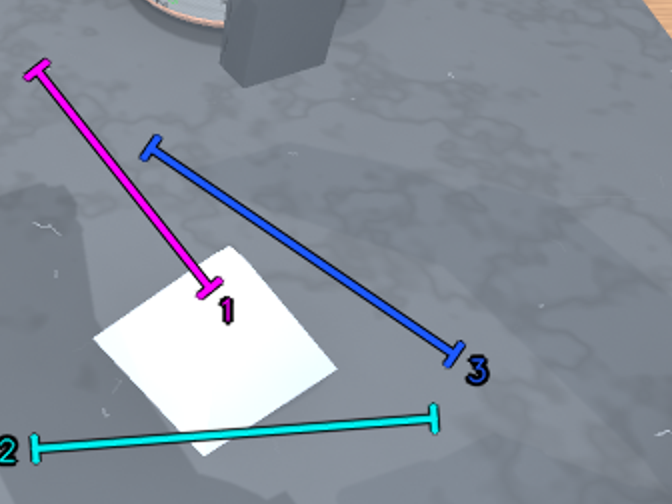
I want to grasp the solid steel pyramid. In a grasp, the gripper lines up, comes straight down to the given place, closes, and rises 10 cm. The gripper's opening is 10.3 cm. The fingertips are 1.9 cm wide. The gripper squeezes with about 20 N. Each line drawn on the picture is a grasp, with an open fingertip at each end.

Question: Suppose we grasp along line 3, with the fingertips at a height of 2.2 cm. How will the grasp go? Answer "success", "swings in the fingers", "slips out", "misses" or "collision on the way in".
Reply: misses
